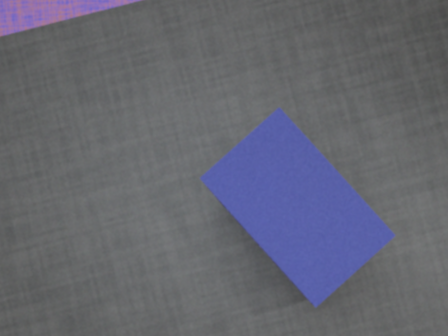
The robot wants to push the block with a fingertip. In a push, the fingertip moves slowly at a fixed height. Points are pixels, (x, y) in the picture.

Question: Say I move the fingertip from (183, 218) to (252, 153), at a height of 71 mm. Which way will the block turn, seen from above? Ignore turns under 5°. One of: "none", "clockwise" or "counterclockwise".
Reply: clockwise
